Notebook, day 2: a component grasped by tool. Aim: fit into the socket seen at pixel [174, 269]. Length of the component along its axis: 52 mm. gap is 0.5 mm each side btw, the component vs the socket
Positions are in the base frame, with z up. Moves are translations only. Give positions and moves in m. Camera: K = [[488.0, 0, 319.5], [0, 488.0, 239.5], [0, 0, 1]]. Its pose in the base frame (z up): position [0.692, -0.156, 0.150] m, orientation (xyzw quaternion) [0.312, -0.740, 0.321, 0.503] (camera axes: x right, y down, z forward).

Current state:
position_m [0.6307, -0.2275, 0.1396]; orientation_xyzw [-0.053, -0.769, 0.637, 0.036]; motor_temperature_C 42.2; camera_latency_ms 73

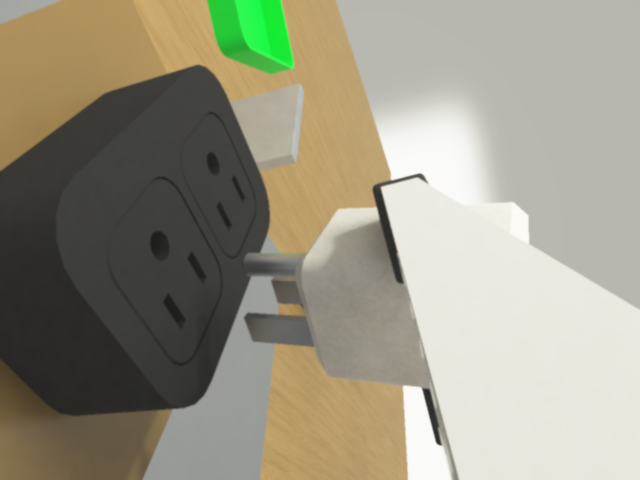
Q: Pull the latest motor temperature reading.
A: 42.2 C
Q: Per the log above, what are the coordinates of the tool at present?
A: [0.6307, -0.2275, 0.1396]
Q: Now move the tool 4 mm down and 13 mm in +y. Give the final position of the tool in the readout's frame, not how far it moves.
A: [0.6307, -0.2145, 0.1356]
